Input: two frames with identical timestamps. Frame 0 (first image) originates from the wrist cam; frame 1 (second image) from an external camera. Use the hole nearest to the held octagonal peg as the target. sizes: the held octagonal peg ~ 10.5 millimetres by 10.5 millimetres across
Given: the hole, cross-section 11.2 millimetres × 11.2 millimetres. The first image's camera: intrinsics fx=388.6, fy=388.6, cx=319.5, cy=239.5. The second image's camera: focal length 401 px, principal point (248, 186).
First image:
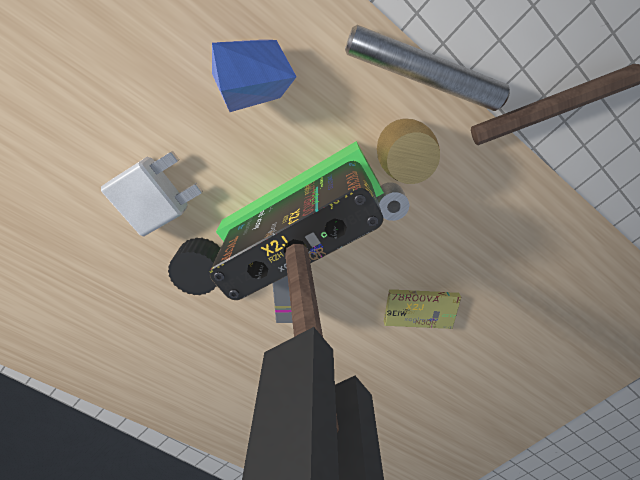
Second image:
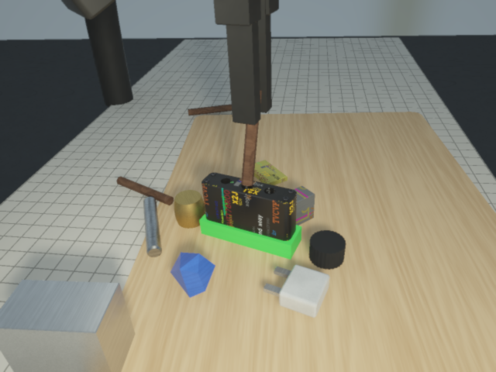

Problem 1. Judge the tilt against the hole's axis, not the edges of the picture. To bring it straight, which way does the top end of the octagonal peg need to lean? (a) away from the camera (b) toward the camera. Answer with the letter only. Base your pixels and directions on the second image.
b
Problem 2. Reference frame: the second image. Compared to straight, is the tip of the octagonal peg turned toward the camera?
Yes
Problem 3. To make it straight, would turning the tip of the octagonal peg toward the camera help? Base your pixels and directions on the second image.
No
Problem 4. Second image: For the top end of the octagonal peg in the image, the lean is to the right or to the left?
right
